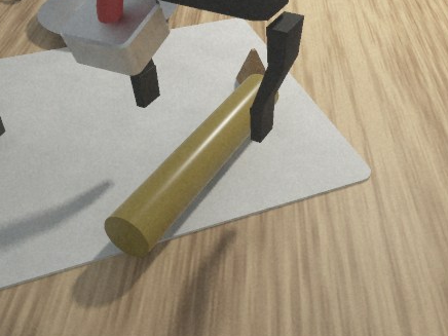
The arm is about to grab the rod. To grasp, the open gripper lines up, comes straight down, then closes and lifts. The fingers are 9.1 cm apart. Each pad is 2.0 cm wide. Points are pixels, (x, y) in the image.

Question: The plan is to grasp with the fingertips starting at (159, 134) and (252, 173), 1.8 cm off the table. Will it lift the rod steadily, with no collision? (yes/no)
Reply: yes
